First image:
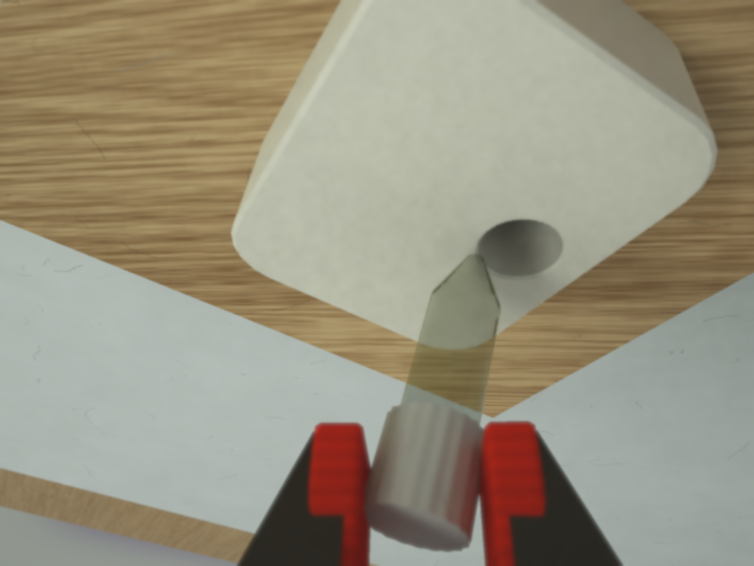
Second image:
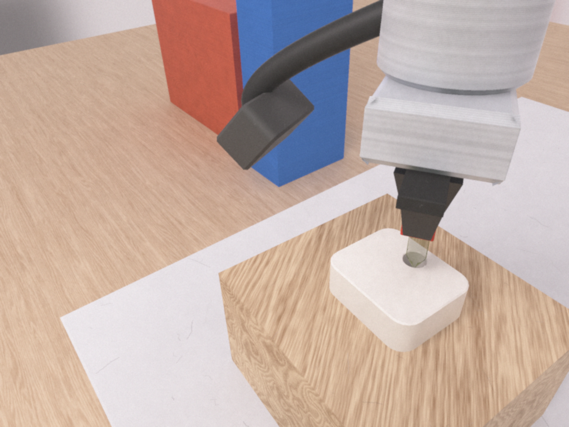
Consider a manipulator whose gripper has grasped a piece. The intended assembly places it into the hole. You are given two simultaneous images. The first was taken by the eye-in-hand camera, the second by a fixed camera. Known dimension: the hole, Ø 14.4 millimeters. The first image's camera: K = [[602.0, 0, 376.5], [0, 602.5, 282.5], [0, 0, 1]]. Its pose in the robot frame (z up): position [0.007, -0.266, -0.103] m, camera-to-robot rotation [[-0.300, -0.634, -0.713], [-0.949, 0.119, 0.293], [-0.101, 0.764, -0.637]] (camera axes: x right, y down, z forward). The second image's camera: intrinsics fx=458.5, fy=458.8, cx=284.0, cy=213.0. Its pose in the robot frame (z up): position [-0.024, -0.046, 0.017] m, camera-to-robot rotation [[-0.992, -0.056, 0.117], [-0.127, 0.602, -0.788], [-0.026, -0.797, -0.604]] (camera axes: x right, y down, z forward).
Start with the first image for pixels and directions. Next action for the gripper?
Swing the piece's back end 9° to the right, pivoting on its leading end. Shift the piece 7.7 mm to the right. Then push it straight in.

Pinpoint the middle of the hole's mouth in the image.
(520, 251)

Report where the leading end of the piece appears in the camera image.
(475, 259)

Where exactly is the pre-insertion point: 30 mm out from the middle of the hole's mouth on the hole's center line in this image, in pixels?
(530, 406)

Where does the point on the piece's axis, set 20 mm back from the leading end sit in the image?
(453, 353)

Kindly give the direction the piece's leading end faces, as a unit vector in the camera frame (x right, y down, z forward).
[0.27, -0.74, 0.62]

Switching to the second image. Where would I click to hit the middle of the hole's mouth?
(414, 259)

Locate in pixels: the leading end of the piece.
(414, 265)

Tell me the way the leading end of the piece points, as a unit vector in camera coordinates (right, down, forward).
[0.09, 0.69, 0.72]

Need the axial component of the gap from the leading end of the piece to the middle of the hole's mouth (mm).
1.6

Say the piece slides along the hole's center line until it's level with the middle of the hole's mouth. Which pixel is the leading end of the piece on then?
(413, 267)

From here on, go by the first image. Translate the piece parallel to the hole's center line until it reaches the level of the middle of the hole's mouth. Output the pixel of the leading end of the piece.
(475, 252)

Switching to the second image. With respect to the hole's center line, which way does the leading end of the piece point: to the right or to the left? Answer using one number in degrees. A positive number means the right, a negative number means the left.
1
